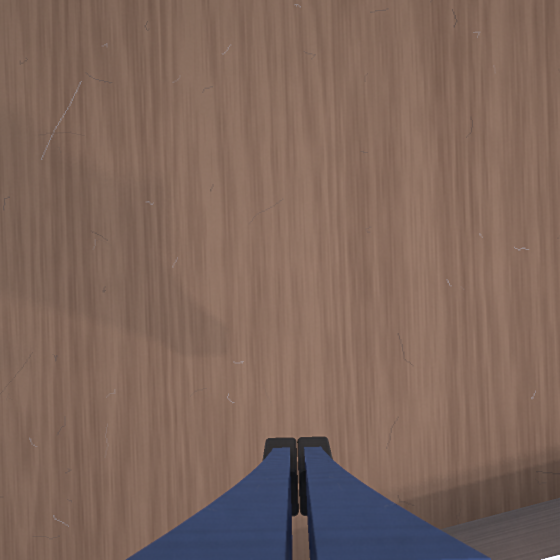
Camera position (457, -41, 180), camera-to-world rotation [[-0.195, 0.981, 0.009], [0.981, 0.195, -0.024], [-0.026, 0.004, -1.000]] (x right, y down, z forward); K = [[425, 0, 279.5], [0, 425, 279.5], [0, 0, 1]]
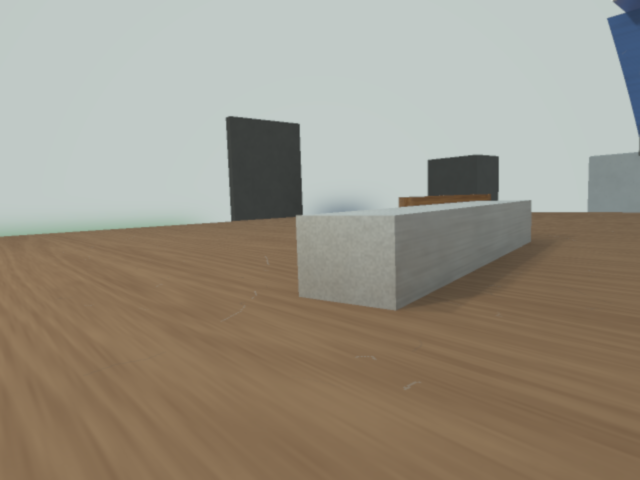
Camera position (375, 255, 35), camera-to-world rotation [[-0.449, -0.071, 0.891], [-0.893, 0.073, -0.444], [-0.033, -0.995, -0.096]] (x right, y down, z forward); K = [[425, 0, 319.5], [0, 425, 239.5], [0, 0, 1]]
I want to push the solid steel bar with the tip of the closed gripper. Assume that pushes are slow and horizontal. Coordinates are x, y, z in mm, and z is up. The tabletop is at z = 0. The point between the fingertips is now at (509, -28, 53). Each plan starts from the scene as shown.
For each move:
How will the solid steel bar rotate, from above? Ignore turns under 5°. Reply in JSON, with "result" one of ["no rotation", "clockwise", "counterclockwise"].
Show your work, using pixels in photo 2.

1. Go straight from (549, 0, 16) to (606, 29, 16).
Center of mass: (452, 232)
Path: (556, 221) to (456, 220)
Looking along the push, its line passes 84 mm right of the center of mass.
Pushing on the right turns it counterclockwise.
Answer: {"result": "counterclockwise"}

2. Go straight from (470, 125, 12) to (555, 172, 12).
Center of mass: (452, 232)
Path: (537, 260) to (307, 249)
Looking along the push, its line passes 65 mm left of the center of mass.
Pushing on the left turns it clockwise.
Answer: {"result": "clockwise"}

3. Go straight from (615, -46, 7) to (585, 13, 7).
Center of mass: (452, 232)
Path: (516, 226) to (496, 233)
The line of the push goes through the center of mass.
That leaves almost no lever to turn it.
Answer: {"result": "no rotation"}
